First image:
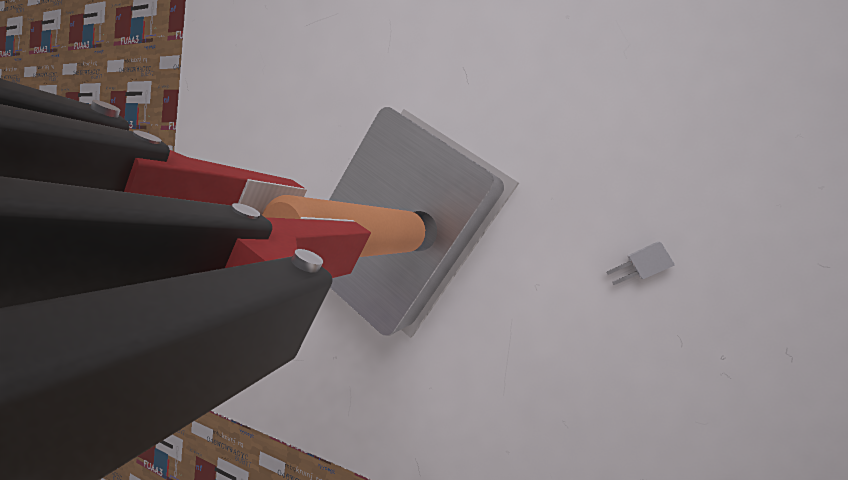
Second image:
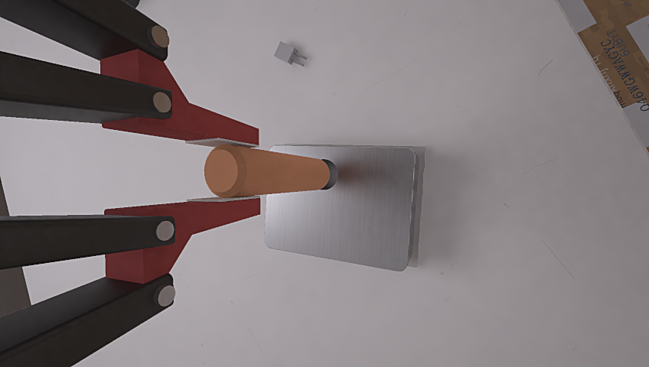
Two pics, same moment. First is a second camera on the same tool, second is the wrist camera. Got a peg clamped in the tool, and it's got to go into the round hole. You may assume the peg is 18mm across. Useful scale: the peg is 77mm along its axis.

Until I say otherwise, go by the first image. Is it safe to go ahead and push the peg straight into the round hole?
Yes. It's lined up and straight, so guide it straight in.
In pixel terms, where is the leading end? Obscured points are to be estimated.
[408, 231]
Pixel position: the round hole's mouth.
[418, 231]
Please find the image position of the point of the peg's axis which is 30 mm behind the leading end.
[373, 231]
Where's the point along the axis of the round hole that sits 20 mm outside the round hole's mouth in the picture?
[399, 230]
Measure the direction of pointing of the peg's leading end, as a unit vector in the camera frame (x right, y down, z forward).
[0.38, -0.01, 0.92]
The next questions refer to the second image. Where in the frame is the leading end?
[316, 174]
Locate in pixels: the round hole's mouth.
[323, 174]
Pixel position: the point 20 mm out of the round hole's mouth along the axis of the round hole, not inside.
[309, 174]
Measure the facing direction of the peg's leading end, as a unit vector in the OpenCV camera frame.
[0.38, -0.01, 0.92]
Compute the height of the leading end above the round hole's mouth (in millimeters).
11.0 mm
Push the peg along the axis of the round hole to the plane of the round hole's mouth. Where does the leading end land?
[323, 174]
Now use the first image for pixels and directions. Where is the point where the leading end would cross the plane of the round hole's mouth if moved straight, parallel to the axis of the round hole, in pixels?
[418, 231]
